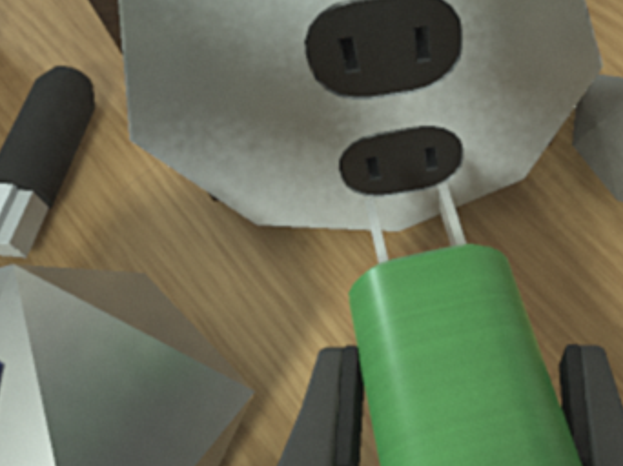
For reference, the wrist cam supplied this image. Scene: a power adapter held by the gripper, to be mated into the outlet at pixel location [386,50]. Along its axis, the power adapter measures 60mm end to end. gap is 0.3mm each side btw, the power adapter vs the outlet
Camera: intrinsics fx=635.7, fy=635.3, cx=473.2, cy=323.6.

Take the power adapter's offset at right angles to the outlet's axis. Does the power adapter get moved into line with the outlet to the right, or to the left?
right
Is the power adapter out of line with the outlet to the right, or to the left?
left
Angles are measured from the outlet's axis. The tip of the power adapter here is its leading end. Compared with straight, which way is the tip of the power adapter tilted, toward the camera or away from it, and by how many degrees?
Away from the camera, 7°
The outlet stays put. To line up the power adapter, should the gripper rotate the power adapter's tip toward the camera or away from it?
Rotate the tip 7° toward the camera.
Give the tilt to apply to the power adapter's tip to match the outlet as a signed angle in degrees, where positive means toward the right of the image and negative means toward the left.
+3°
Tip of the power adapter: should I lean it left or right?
Right.
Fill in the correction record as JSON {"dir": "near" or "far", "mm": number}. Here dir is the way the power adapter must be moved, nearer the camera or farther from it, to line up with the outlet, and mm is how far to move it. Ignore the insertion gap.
{"dir": "near", "mm": 11.5}
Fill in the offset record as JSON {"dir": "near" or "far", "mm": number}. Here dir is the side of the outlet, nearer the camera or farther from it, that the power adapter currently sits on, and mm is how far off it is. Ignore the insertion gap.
{"dir": "far", "mm": 11.5}
